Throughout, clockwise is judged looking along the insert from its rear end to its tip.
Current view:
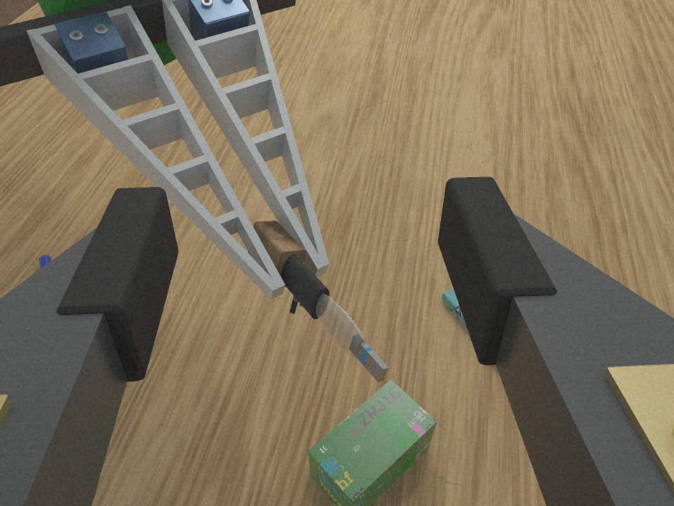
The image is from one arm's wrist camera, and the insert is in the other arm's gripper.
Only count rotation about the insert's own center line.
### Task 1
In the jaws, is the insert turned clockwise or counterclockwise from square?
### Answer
counterclockwise
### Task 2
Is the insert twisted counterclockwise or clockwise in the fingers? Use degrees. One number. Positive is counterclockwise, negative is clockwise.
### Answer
22.9
